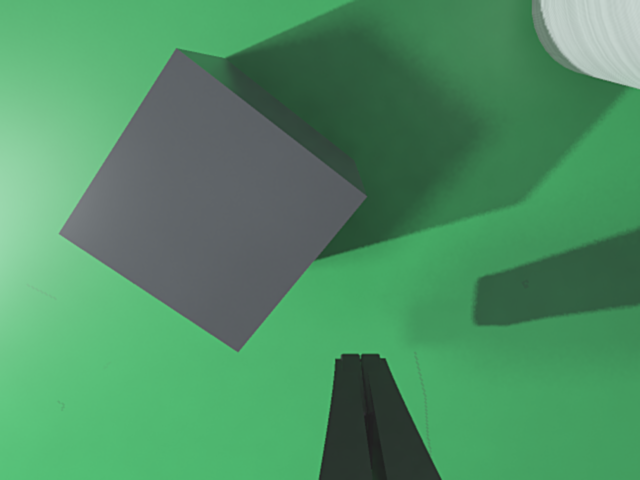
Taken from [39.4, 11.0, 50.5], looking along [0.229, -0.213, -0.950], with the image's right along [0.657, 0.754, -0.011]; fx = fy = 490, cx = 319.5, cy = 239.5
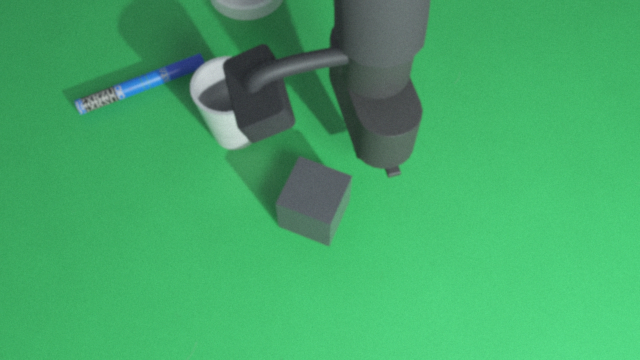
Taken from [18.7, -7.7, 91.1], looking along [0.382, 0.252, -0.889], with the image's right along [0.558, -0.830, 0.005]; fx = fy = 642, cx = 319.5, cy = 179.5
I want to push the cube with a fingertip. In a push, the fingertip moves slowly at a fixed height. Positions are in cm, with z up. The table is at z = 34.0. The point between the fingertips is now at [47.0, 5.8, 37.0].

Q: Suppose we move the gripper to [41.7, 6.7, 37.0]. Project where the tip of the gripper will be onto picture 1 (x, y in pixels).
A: [266, 244]

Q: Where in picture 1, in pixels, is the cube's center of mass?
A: [230, 191]

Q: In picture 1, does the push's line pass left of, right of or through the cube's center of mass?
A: Through it

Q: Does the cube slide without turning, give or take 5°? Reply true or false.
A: true

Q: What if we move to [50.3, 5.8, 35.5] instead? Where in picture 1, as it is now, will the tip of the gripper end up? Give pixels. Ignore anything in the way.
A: [416, 414]

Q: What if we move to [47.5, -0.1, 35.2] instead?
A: [246, 447]

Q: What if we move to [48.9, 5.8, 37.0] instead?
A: [396, 416]

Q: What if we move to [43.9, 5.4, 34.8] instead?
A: [290, 292]

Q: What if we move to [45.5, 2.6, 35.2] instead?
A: [262, 372]

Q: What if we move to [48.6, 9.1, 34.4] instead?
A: [454, 315]

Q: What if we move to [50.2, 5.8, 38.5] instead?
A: [430, 476]
